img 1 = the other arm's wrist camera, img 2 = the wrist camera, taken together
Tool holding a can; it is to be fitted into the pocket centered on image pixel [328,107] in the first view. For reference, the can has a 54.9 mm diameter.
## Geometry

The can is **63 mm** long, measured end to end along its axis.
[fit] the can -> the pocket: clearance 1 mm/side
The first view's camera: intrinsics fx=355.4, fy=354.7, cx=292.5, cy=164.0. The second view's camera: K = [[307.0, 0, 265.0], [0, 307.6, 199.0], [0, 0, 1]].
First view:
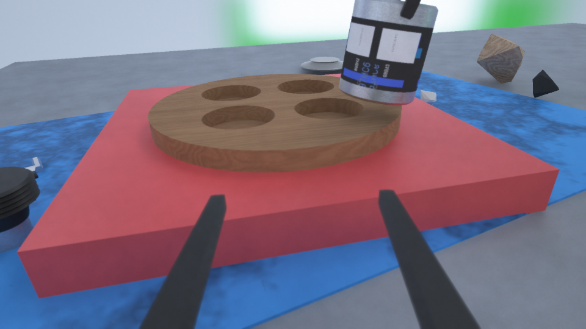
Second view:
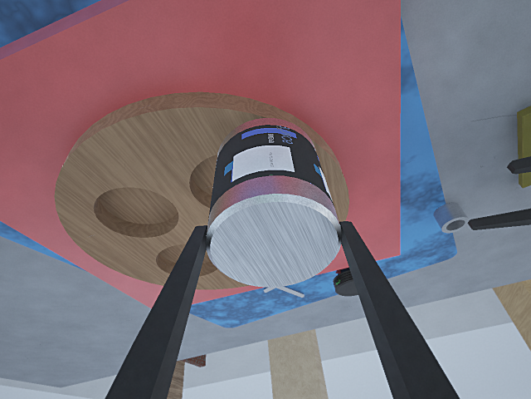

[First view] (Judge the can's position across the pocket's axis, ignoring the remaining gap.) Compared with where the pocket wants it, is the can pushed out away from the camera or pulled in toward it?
Pulled in
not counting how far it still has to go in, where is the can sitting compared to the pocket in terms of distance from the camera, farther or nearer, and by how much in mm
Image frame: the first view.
nearer, 19.1 mm
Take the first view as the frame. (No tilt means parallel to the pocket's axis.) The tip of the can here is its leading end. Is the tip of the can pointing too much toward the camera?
Yes
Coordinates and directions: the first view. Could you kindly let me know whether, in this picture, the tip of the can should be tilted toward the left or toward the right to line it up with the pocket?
The tip should be tilted toward the right.
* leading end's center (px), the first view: x=375, y=95
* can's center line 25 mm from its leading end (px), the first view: x=383, y=60
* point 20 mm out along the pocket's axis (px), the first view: x=329, y=83
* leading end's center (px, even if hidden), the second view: x=266, y=162
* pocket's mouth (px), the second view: x=232, y=185
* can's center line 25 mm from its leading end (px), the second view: x=269, y=190
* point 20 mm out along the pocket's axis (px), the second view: x=233, y=208
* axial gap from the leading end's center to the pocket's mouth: 16.5 mm
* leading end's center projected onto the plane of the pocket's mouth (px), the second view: x=264, y=143
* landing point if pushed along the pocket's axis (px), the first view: x=373, y=116
